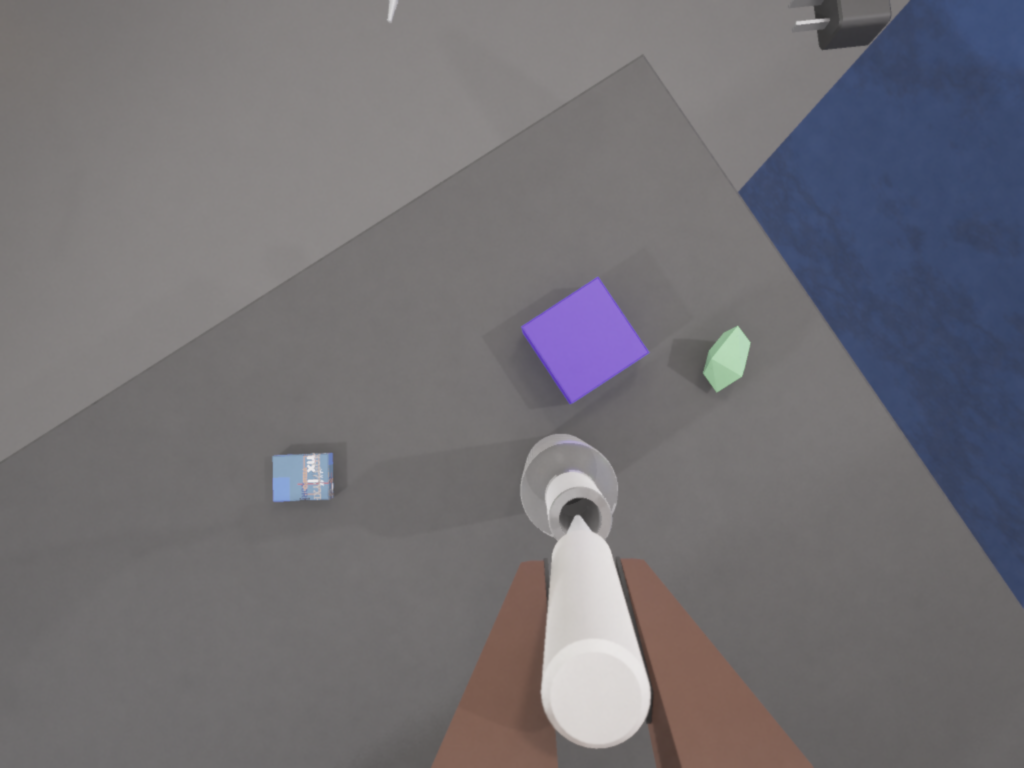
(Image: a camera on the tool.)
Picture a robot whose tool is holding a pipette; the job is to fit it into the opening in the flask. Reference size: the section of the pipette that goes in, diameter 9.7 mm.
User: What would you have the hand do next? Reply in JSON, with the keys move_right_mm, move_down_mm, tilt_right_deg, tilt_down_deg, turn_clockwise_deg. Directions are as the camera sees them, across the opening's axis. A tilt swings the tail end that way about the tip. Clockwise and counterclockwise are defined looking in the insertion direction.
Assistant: {"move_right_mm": 0.7, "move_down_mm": 0.1, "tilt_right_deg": 2, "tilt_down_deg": -2, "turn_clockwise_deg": 0}
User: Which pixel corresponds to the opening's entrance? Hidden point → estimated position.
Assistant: (580, 518)
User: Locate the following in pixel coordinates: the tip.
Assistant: (577, 518)
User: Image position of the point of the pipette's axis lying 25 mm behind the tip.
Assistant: (580, 541)
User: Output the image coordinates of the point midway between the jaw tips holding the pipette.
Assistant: (581, 569)
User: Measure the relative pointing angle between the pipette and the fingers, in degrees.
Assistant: 22
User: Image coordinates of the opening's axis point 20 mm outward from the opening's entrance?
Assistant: (586, 533)
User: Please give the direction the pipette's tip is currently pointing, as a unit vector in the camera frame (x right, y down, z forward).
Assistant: [0.07, 0.03, 1.00]
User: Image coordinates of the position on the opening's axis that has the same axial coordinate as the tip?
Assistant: (580, 519)
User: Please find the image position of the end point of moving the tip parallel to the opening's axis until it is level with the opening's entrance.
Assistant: (577, 518)
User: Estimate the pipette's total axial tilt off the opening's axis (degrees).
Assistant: 3
